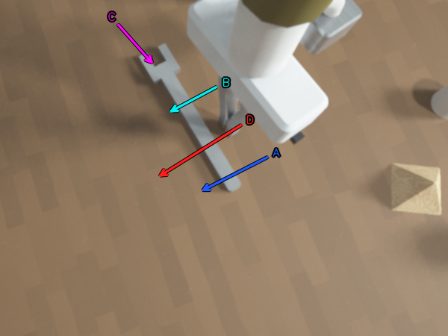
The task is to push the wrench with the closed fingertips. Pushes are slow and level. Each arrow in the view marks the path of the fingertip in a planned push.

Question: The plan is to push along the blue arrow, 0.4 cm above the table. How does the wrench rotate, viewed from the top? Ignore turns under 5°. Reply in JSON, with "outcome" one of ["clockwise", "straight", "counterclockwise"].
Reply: {"outcome": "clockwise"}
